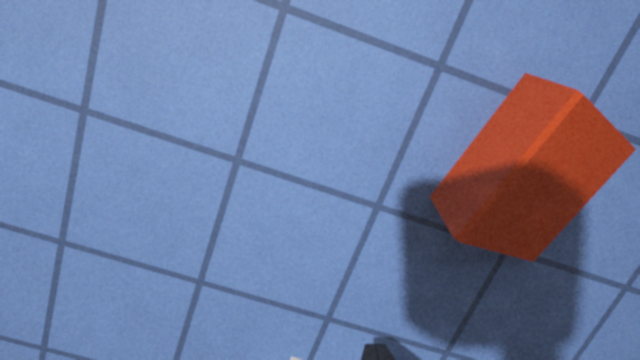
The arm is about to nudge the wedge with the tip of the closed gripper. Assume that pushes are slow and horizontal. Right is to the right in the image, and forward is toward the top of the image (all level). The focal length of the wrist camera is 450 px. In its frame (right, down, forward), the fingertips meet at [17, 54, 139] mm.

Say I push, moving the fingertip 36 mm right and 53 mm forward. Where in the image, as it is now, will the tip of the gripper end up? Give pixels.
[516, 199]

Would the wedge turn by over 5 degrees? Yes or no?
No
